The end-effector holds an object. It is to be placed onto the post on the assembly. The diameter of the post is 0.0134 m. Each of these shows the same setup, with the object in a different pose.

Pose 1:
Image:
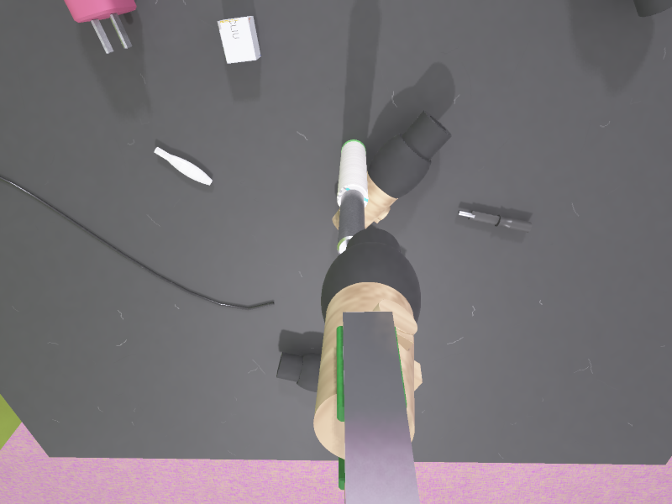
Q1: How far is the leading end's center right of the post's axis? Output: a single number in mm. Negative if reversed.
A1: +9.9
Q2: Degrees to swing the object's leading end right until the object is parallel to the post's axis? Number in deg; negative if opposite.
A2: -3
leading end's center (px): (373, 253)
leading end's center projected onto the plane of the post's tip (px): (372, 249)

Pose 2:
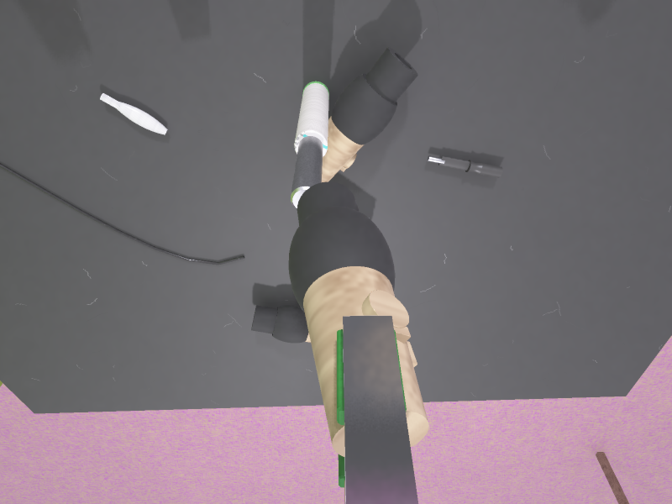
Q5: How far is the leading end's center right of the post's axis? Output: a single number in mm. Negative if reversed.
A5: +9.4
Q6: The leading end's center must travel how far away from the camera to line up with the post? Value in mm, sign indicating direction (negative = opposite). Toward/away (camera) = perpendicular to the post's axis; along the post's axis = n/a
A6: +2.5
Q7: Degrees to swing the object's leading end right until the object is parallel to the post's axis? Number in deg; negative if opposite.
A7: +8
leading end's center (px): (326, 207)
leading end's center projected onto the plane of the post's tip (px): (326, 197)

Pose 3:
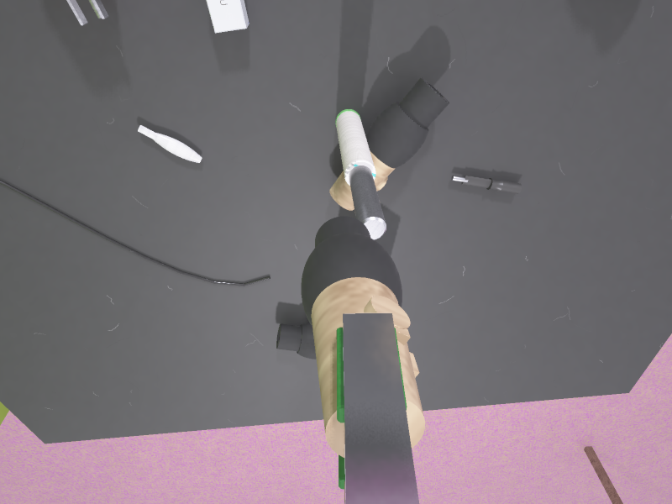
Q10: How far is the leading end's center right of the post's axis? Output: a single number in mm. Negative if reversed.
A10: -14.4
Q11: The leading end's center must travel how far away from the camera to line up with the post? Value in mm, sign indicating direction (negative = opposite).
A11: +2.6
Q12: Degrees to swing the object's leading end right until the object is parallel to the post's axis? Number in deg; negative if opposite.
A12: +2
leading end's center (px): (342, 241)
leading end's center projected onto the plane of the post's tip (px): (341, 230)

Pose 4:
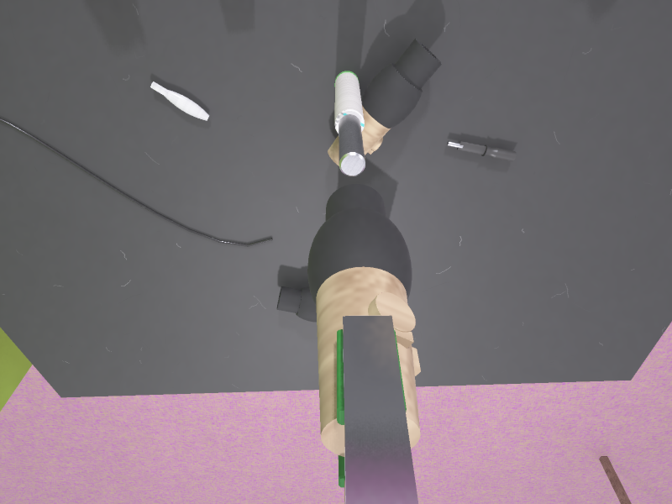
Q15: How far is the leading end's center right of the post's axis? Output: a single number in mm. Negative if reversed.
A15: 0.0
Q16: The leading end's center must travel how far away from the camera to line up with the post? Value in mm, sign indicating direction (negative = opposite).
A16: 0.0
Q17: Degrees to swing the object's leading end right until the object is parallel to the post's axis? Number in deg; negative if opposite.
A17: 0
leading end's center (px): (355, 209)
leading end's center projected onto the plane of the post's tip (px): (352, 165)

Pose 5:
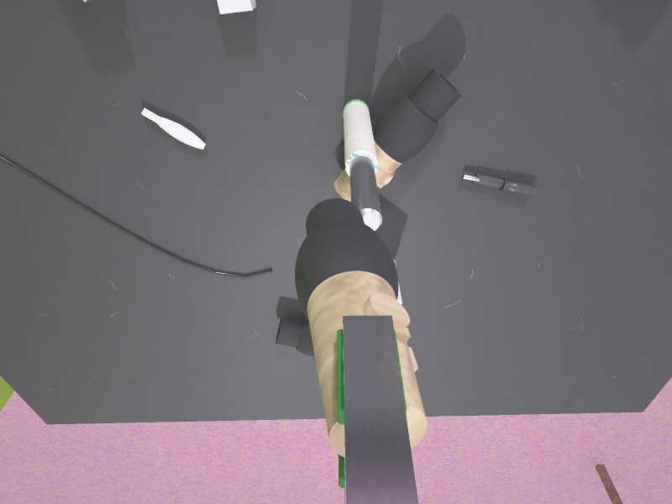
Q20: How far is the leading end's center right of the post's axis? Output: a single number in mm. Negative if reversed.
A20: -14.5
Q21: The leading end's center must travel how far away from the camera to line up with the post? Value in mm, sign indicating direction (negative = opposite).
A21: +1.8
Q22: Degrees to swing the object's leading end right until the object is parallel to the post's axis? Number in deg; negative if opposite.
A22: +6
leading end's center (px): (334, 223)
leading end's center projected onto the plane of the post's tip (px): (334, 220)

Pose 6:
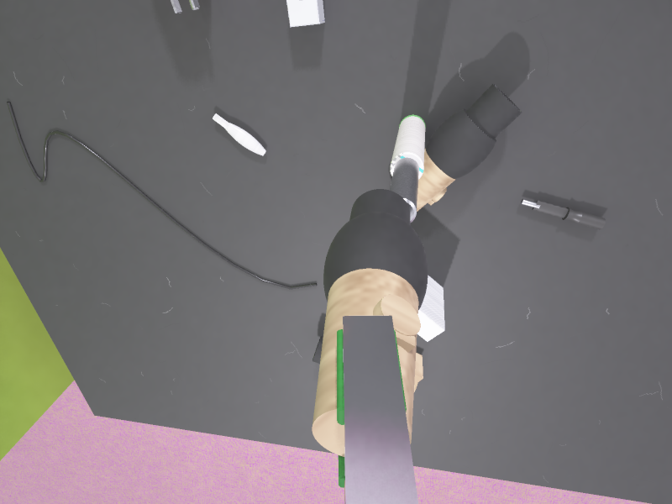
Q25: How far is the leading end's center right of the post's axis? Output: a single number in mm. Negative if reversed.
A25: -8.4
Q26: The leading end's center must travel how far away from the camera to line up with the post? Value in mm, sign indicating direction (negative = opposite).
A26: -1.3
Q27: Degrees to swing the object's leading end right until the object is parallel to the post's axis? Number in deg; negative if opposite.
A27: +4
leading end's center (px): (380, 214)
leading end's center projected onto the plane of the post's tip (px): (380, 212)

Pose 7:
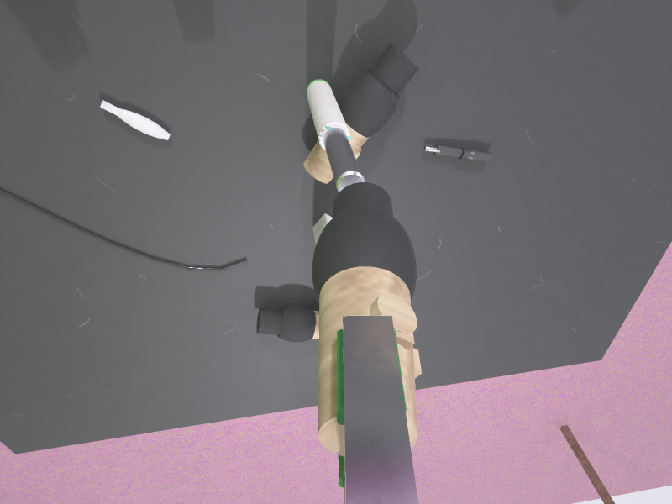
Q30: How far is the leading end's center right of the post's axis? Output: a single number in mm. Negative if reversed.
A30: +1.5
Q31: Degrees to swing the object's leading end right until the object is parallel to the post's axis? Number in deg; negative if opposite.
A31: -10
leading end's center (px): (362, 207)
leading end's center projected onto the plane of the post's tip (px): (354, 184)

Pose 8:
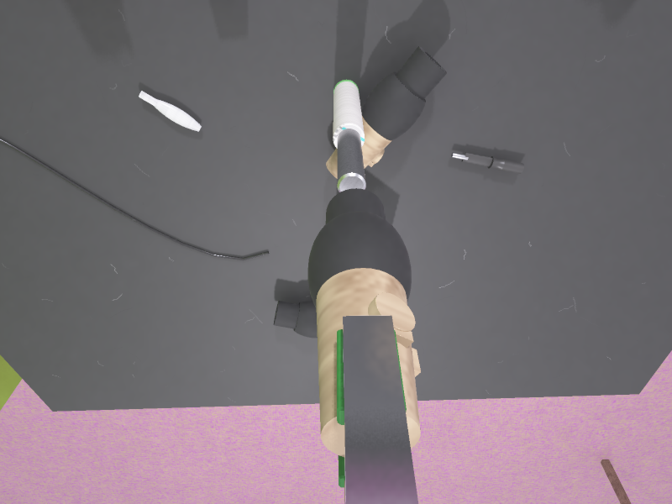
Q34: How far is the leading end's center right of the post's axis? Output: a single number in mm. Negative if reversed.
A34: +0.8
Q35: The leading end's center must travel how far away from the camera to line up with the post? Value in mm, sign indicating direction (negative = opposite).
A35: -2.2
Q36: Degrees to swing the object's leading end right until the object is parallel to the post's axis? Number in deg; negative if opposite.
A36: 0
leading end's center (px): (355, 214)
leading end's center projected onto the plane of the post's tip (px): (353, 190)
